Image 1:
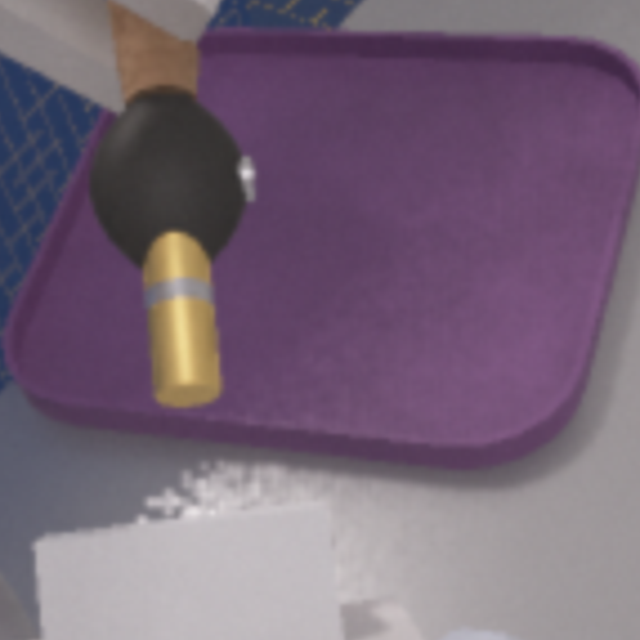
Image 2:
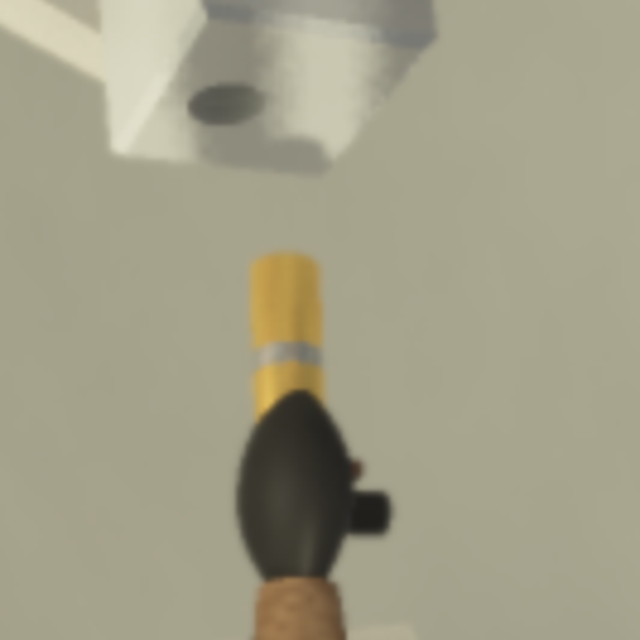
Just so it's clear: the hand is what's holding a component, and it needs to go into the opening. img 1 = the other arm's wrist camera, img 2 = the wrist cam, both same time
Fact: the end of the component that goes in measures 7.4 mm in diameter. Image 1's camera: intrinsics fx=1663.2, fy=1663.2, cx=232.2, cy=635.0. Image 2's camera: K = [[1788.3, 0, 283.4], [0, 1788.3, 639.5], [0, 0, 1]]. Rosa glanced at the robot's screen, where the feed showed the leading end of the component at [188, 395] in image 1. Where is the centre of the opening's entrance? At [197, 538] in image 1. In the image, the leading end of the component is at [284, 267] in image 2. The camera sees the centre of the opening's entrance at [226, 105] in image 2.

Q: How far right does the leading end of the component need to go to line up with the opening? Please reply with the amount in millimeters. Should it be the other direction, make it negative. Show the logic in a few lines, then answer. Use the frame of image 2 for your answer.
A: Leading end at [284, 267], opening at [226, 105]
Gap along the axis ≈ 18.0 mm
Pushed straight in, it lands at [267, 112]
Its miss has a component of 40.5 px right
Scale that way ≈ 9.41 px/mm
Offset = 40.5 / 9.41 = 4.3 mm
So: -4.3

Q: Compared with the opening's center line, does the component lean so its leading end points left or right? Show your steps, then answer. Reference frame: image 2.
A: Leading end at [284, 267]
30 mm back along its center line: [295, 542]
If it were straight, that would be at [313, 541]
The difference has a component of 17.3 px left
At about 9.92 px/mm, that's 17.3 / 9.92 = 1.7 mm
Its back end leans asin(1.7 / 30) = 3° that way, so its leading end points right
So: right

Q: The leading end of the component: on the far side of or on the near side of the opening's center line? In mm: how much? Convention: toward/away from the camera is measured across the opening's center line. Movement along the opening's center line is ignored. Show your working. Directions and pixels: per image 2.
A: Image 2: leading end at [284, 267], opening at [226, 105]
Image 1: leading end at [188, 395], opening at [197, 538]
Let g be the gap along the axis, d the offset away from image 2's camera, and s the offset to the right in image 2
s ≈ 4.3 mm
In image 2 it looks 16.7 mm out along the axis: 0.87 g + 0.5 d - 0.01 s = 16.7
In image 1 it looks 0.7 mm across the axis (right is positive): 0.93 d - 0.36 s = 0.7
Solving: g = 17.9 mm, d = 2.4 mm
So: 2.4 mm to the far side
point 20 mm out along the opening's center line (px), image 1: [177, 360]
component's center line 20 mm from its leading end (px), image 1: [172, 225]
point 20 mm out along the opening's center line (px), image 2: [243, 279]
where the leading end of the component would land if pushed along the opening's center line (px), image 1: [205, 552]

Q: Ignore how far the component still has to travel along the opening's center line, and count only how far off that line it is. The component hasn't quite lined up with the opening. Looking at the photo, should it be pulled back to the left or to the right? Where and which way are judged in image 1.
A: It should be pulled back to the left.
